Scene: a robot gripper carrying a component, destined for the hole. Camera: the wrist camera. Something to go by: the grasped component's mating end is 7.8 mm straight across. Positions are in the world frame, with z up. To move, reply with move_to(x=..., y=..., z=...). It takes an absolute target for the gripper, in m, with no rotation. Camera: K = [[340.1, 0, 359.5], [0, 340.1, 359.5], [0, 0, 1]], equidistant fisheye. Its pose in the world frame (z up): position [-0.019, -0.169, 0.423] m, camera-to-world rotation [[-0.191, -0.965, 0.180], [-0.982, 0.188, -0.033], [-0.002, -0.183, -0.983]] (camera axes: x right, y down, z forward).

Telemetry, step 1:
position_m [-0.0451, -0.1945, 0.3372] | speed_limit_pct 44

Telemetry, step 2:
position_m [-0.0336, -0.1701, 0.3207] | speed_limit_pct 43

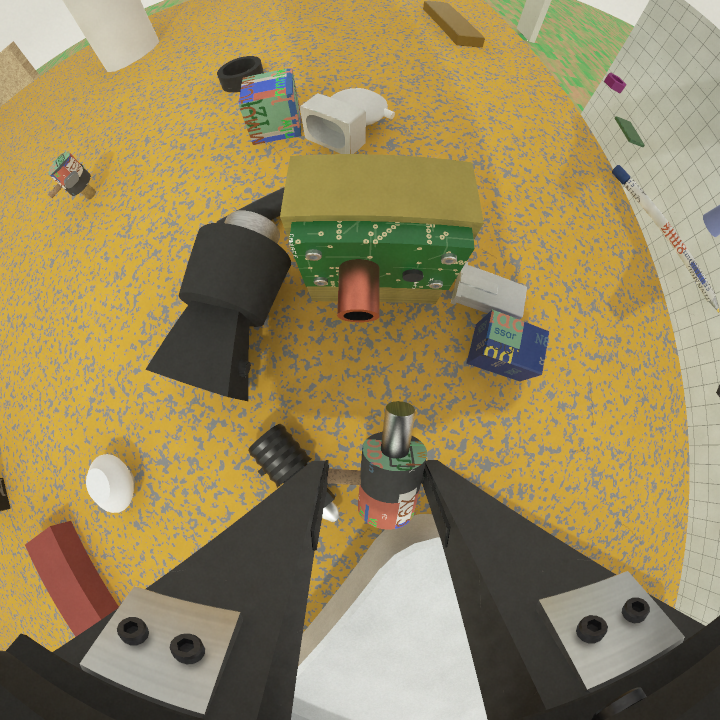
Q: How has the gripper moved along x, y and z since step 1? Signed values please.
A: [0.0115, 0.0244, -0.0165]
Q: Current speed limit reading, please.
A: 43%
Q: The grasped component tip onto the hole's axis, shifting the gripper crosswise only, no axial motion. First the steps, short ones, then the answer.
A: Now at [-0.0336, -0.1701, 0.3207]
Move by [0.0023, 0.0109, -0.0009]
x: -0.0336 + 0.0023 = -0.0313
y: -0.1701 + 0.0109 = -0.1592
z: 0.3207 - 0.0009 = 0.3198
=> move_to(x=-0.0313, y=-0.1592, z=0.3198)
